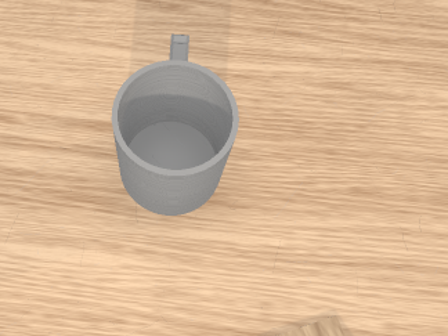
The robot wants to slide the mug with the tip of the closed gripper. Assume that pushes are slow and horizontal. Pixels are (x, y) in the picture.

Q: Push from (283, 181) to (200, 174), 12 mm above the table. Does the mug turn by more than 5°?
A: Yes.

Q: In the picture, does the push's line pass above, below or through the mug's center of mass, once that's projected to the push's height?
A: Below it
